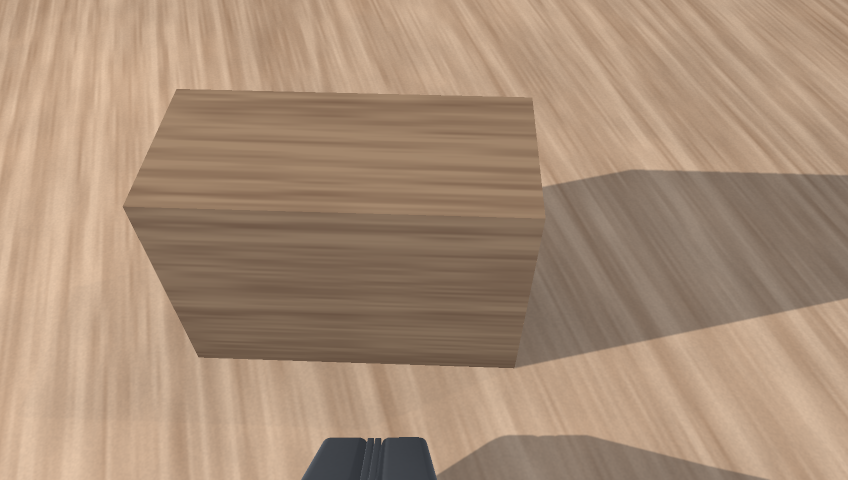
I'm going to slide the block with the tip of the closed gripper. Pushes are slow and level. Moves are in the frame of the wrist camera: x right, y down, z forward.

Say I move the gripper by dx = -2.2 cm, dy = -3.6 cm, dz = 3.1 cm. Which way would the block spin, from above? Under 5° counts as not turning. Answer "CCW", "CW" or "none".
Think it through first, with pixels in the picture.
The push goes from [375, 468] to [299, 287].
In the picture, it goes mostly up.
The center of mass is at [354, 236]. Projected to the push's height, it's at [359, 274].
The push's line passes left of the center of mass.
Pushing up, left of the center of mass, turns it clockwise.
Answer: CW
